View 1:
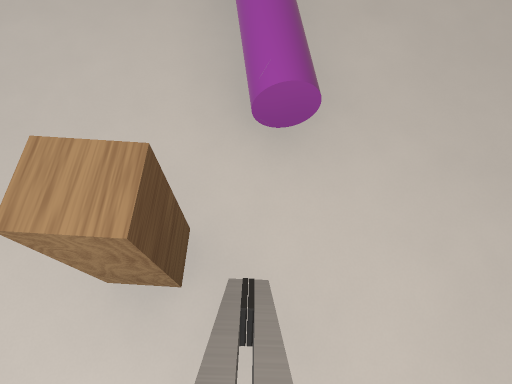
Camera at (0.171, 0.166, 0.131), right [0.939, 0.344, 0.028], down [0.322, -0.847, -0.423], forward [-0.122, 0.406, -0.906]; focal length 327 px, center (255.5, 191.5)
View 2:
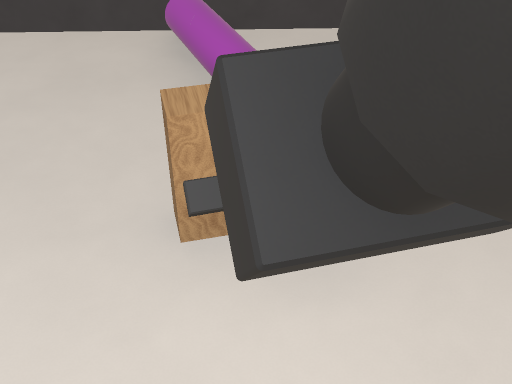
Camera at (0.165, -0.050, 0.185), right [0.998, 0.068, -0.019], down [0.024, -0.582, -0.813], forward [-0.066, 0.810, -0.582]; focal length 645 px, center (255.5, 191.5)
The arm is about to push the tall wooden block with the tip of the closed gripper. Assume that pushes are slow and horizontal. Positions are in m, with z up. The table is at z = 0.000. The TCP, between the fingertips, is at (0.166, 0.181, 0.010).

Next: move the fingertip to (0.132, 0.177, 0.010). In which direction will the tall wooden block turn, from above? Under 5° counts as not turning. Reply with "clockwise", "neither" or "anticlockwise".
clockwise
